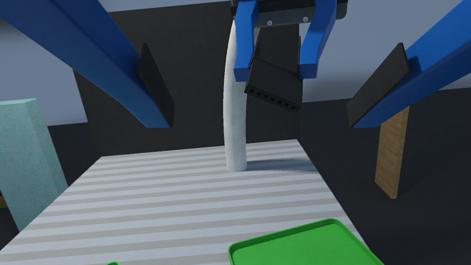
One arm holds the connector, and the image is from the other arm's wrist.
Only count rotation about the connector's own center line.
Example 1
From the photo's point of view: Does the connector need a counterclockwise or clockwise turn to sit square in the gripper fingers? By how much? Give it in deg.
30° counterclockwise
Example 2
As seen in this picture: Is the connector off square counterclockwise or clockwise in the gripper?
Clockwise
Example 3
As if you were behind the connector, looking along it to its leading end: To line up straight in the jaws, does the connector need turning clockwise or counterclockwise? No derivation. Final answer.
Clockwise
